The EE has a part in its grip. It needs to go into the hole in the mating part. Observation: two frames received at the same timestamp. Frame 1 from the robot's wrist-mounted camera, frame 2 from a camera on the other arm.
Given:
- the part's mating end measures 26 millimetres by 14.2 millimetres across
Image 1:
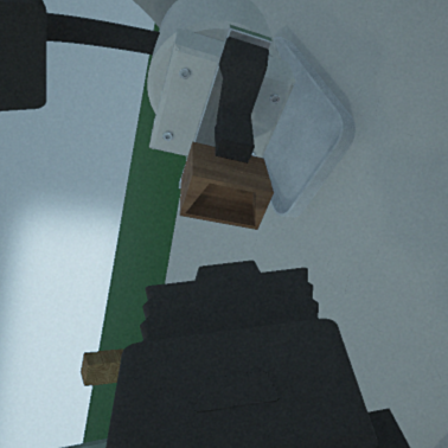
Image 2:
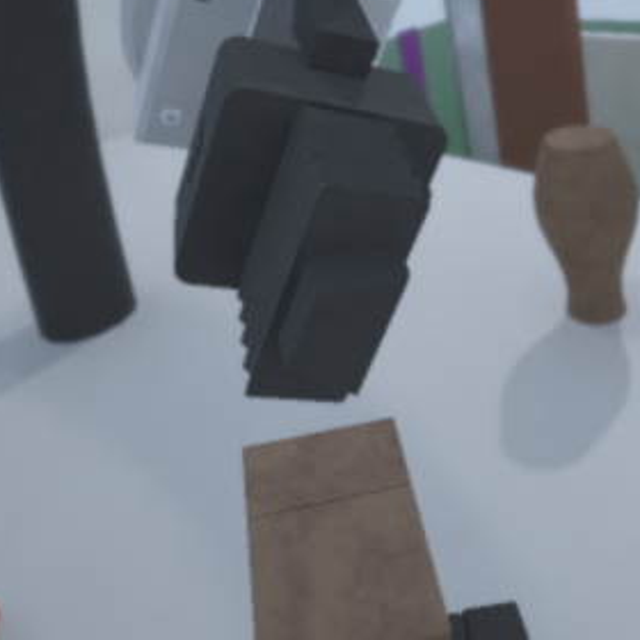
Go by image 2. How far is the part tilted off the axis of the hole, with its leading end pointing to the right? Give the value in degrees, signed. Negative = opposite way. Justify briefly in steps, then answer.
Leading end at (342, 337)
50 mm back along its center line: (300, 162)
If it were straight, that would be at (303, 165)
The difference has a component of 2.3 px to the left
At about 4.79 px/mm, that's 2.3 / 4.79 = 0.5 mm
Its tail end leans asin(0.5 / 50) = 1° that way, so its leading end points to the right
Answer: 1
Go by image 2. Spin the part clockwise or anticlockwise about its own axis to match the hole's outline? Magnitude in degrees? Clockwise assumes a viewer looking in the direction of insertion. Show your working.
Across its leading end, its midline runs from (301, 333) to (382, 341)
Matched to the hole, that would run from (299, 345) to (384, 329)
So it's rolled about 21° anticlockwise
Answer: clockwise, 21 deg
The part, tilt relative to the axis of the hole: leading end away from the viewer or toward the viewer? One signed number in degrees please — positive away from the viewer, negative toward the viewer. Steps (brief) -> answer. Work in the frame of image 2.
Leading end at (342, 337)
50 mm back along its center line: (300, 162)
If it were straight, that would be at (303, 165)
The difference has a component of 2.9 px toward the viewer
At about 3.98 px/mm, that's 2.9 / 3.98 = 0.7 mm
Its tail end leans asin(0.7 / 50) = 1° that way, so its leading end points away from the viewer
Answer: 1
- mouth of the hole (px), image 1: (226, 204)
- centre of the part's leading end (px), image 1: (228, 279)
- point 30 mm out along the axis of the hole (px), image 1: (234, 266)
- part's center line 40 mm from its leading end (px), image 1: (240, 416)
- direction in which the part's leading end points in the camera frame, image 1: [-0.12, -0.51, 0.85]
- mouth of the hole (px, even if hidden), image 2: (327, 512)
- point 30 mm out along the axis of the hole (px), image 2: (298, 336)
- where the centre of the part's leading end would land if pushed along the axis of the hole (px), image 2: (380, 502)
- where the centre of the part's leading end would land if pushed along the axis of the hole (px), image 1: (222, 219)
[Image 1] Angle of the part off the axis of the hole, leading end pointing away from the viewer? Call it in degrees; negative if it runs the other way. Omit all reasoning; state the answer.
1
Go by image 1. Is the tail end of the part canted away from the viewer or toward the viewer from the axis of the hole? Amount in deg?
toward, 1 deg
